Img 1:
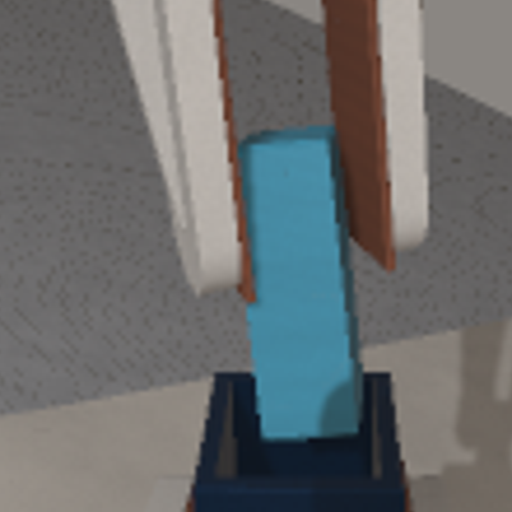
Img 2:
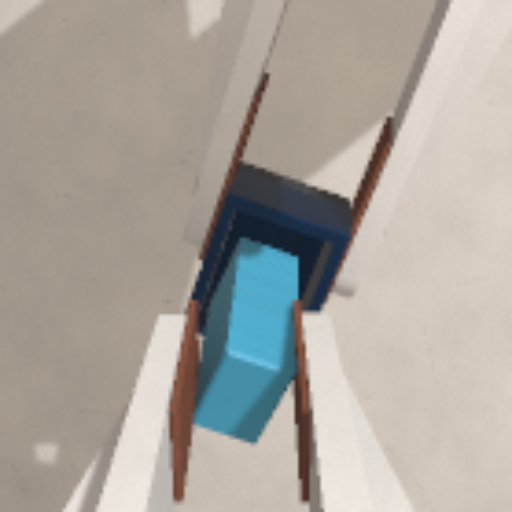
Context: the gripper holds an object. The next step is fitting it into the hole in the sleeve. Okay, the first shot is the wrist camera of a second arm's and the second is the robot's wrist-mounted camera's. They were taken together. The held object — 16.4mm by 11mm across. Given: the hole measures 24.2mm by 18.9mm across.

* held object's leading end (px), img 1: (316,415)
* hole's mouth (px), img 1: (300,424)
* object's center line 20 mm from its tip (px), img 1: (298,255)
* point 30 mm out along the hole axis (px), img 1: (298,192)
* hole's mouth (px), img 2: (263,284)
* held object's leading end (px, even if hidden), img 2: (253,280)
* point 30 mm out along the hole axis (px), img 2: (245,356)
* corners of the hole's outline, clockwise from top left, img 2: (235,209), (333,243), (289,354), (195,322)
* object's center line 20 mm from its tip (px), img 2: (246,345)
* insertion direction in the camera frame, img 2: [0.10, -0.19, 0.98]
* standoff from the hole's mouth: 1.8 mm
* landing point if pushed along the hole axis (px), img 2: (254,277)
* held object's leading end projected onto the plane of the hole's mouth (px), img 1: (316,428)

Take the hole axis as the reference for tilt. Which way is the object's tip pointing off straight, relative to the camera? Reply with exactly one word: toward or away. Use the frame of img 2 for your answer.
toward

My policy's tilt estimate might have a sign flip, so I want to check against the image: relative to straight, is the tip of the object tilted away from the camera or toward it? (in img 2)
The tip is tilted toward the camera.

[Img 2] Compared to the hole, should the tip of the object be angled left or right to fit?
Right.

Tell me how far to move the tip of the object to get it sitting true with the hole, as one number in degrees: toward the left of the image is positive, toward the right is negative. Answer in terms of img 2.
-5°

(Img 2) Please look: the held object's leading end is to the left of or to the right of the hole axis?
left

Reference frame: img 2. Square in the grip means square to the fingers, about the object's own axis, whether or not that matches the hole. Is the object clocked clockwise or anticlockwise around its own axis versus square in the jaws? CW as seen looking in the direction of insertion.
clockwise

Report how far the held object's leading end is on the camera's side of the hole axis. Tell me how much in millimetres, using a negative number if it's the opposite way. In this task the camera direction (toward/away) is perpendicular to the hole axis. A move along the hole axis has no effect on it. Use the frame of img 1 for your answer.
0.8

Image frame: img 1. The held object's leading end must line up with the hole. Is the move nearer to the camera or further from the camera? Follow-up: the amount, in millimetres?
0.8 mm further
